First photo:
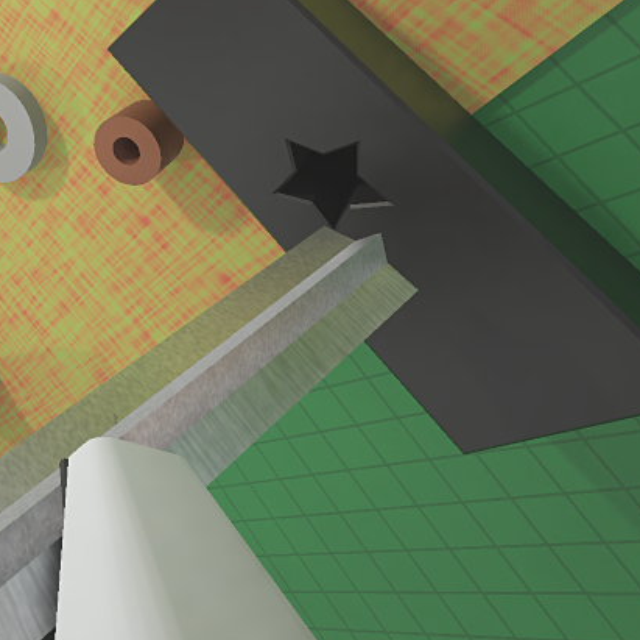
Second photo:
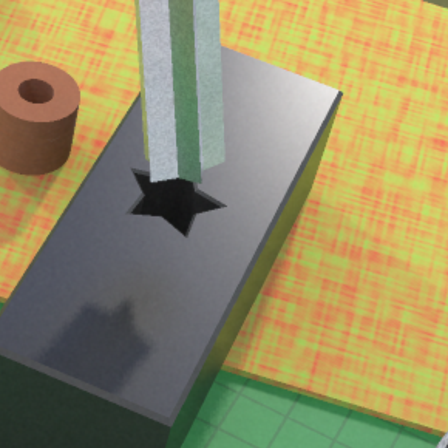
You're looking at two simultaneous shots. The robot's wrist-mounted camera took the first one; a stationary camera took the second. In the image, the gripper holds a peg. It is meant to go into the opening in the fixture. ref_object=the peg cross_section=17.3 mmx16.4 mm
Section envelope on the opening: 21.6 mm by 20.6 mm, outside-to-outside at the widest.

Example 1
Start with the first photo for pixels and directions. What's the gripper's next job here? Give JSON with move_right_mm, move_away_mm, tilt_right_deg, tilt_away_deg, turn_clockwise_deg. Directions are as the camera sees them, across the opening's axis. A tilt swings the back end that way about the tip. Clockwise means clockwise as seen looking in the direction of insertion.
{"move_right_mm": -10.9, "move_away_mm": -3.6, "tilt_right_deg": 18, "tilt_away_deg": -10, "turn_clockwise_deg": 10}
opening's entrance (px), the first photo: (326, 182)
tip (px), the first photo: (363, 266)
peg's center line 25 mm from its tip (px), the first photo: (283, 331)
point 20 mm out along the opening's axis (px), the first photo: (307, 221)
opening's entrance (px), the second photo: (172, 197)
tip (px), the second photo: (182, 166)
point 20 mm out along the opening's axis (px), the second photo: (189, 132)
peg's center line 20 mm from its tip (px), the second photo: (177, 80)
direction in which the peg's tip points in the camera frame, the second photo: [0.09, 0.82, 0.56]
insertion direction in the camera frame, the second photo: [-0.12, 0.63, 0.77]
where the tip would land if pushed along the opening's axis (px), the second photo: (165, 233)
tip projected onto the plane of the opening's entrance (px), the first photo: (377, 219)
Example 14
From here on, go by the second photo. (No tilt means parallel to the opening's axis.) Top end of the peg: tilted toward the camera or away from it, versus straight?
Away
